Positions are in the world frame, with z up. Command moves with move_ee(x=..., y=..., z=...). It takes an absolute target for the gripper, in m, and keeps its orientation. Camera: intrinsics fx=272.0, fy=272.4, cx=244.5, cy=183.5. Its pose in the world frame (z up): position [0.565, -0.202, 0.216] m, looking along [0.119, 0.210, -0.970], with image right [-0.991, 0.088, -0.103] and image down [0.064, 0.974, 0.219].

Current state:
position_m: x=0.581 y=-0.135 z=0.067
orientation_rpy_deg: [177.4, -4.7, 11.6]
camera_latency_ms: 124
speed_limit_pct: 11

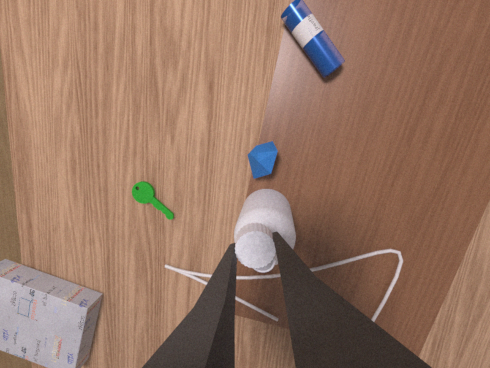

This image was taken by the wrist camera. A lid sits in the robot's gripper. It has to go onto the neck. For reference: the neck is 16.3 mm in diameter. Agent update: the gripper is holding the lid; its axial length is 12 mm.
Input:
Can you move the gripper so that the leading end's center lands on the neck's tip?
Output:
move_ee(x=0.578, y=-0.117, z=0.059)

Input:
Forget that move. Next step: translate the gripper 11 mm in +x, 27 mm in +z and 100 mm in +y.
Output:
move_ee(x=0.592, y=-0.035, z=0.094)
